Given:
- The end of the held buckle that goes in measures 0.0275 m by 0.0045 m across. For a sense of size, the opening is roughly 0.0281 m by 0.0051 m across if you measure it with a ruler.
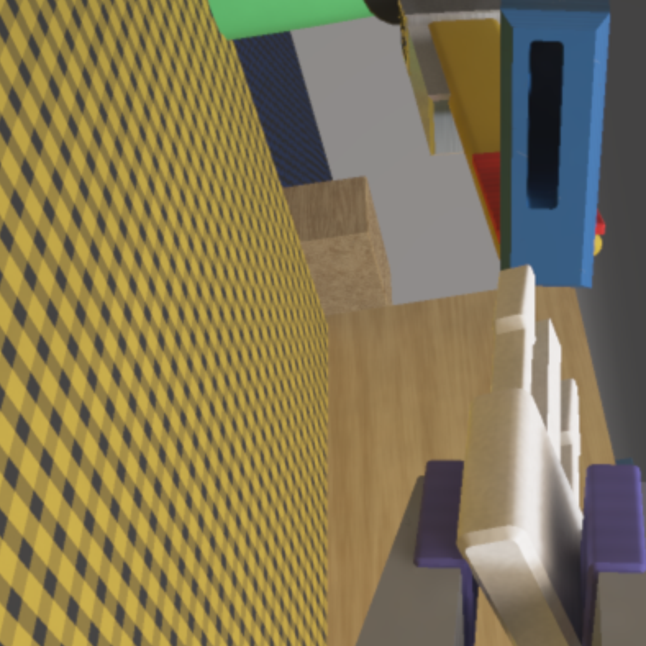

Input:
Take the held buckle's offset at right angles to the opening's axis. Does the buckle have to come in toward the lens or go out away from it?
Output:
in

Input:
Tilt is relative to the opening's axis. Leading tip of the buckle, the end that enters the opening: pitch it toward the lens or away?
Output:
Away

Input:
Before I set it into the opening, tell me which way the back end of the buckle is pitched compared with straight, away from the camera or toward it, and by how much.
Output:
Away from the camera by 2°

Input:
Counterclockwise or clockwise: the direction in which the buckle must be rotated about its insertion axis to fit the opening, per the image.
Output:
clockwise

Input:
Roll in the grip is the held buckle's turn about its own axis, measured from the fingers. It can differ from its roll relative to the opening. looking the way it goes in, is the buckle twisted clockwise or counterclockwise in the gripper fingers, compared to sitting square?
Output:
counterclockwise

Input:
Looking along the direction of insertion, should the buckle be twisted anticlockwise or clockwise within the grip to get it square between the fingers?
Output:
clockwise
